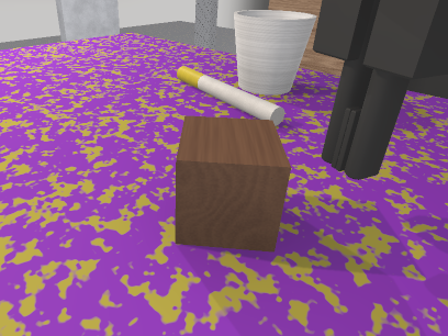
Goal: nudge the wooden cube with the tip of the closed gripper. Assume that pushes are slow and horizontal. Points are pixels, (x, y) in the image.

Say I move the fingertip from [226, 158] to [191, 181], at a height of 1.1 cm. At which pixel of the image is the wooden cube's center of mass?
[226, 178]

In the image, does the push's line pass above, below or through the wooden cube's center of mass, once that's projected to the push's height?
Above it

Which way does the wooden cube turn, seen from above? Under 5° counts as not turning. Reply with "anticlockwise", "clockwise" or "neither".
anticlockwise
